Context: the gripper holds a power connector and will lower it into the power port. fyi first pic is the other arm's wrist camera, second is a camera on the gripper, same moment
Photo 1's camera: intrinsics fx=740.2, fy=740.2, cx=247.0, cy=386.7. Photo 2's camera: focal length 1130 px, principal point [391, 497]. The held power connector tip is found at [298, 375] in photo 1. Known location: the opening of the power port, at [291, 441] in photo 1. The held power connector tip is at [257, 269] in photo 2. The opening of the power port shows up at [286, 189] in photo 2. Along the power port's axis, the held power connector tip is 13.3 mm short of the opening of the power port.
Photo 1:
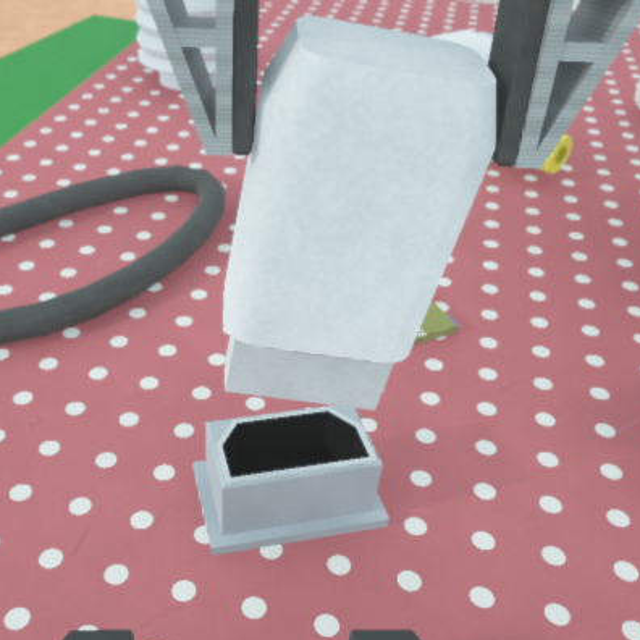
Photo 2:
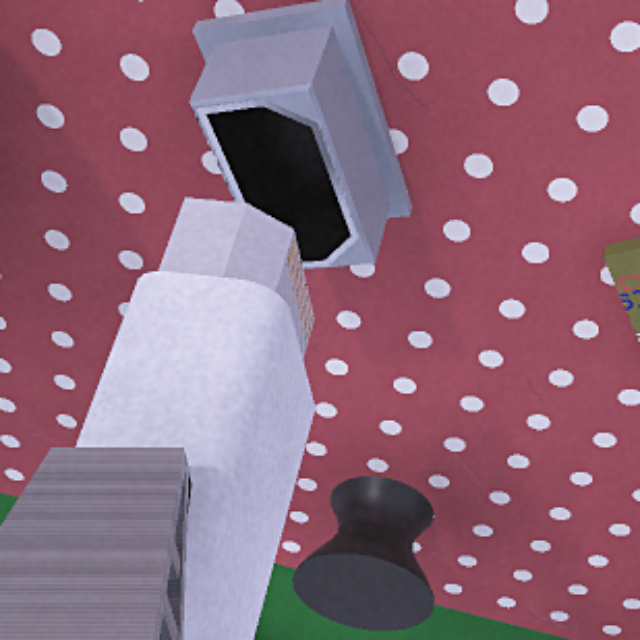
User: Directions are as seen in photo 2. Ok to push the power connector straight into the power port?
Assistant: Not yet. Tilt the power connector's back end 9 deg toward the viewer, pivoting on its tip. Twist it 12 deg anticlockwise, as seen from its back end. Then push it straight in.
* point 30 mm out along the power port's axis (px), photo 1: [305, 274]
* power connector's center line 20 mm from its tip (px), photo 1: [333, 257]
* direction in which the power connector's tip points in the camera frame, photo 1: [-0.17, 0.72, 0.67]
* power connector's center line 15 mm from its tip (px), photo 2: [219, 386]
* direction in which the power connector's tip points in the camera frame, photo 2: [0.19, -0.87, 0.45]
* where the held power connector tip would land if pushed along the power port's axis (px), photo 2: [285, 189]
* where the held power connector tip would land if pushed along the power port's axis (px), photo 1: [292, 442]
